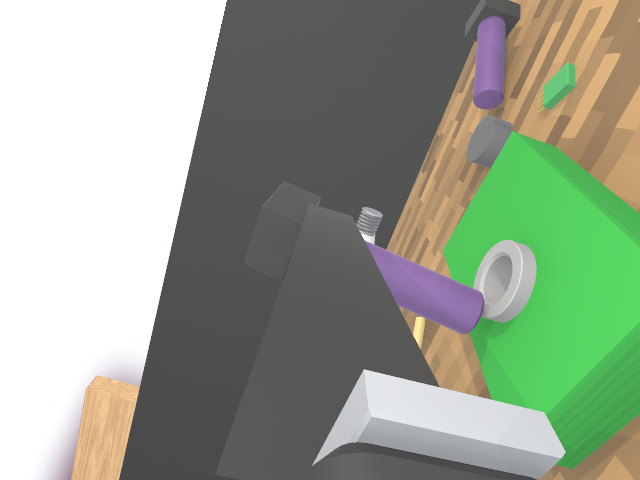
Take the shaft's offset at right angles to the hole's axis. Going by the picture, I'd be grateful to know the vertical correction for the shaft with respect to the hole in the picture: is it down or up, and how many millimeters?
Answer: Up, 16.3 mm
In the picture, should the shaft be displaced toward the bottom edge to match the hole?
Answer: No
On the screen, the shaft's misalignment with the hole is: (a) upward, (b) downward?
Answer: (b) downward
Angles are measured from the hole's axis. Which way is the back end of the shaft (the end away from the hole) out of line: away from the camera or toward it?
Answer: Away from the camera
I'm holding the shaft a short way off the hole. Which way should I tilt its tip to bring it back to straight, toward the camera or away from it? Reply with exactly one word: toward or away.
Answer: away
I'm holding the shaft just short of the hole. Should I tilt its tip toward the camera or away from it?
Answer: Away from the camera.
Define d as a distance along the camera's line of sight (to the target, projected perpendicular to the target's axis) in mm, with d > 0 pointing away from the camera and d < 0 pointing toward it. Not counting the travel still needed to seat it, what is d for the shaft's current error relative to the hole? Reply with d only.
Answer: 1.4
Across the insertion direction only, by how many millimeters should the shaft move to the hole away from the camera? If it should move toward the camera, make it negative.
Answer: -1.4 mm
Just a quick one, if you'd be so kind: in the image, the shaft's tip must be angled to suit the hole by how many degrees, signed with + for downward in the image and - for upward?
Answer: -6.3°
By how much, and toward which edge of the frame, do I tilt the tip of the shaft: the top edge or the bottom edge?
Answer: 6.3° toward the top edge
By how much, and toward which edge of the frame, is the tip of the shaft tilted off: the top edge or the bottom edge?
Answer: 6.3° toward the bottom edge
